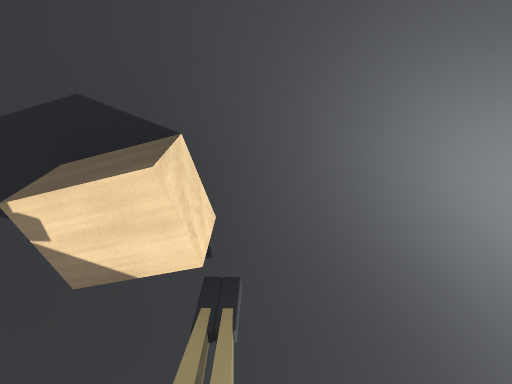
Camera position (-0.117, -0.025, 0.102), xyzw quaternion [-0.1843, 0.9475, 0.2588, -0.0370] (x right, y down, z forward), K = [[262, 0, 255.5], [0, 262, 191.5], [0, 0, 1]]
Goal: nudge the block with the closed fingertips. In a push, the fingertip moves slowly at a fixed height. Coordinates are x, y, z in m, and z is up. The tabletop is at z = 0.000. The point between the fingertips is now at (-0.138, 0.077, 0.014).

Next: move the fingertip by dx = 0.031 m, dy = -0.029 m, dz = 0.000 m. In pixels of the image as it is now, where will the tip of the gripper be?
(174, 218)

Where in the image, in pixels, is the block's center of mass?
(126, 212)

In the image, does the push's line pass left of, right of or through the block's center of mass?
Right of it

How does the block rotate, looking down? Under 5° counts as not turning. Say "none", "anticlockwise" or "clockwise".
anticlockwise

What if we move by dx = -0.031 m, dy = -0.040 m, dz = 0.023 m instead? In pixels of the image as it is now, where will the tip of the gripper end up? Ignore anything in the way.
(331, 287)

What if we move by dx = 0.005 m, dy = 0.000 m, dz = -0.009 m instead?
(216, 264)

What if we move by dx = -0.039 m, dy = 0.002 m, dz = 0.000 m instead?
(293, 304)

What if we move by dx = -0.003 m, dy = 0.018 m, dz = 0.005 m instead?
(215, 313)

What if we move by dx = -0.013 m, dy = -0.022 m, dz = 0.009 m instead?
(265, 275)
